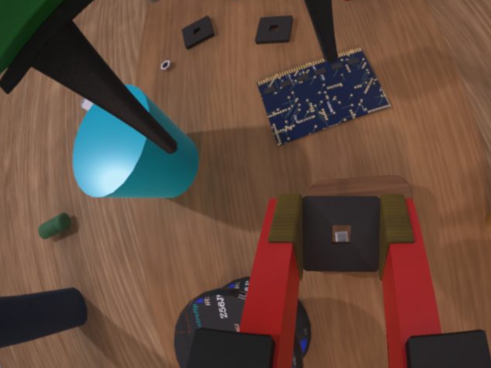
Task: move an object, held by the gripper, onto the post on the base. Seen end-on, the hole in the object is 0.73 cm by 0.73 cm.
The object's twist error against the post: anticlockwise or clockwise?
The twist error is clockwise.
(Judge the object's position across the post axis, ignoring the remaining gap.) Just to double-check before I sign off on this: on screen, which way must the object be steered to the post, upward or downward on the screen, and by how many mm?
Downward, 3 mm
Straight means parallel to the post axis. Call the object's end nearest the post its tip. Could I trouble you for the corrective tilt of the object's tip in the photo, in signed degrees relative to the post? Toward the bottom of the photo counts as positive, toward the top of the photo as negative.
+10°
